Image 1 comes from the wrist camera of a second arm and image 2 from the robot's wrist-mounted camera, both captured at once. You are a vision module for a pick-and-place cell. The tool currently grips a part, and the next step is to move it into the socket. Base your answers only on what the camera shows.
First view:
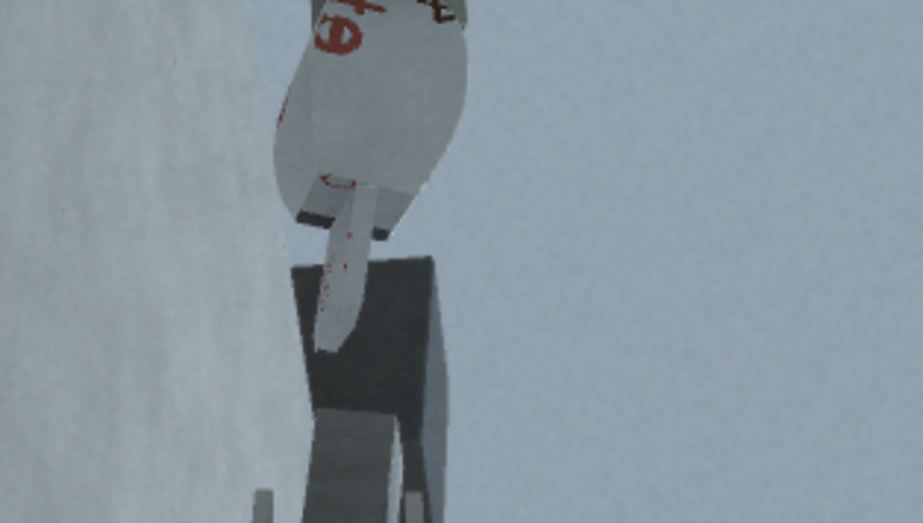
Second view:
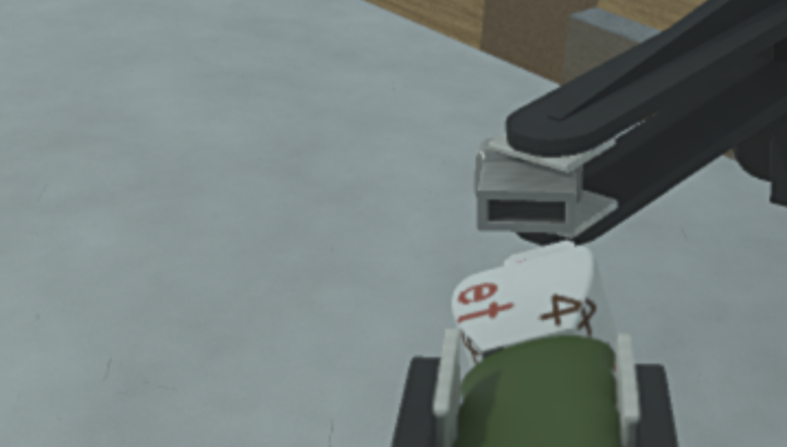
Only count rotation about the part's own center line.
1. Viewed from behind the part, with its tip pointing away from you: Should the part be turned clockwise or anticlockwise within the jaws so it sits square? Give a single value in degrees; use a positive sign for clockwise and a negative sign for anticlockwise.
18
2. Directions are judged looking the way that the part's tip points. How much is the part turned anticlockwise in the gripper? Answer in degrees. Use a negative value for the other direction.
18
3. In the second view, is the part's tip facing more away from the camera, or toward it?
Away
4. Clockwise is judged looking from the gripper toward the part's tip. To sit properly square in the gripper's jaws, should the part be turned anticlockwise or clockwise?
Clockwise
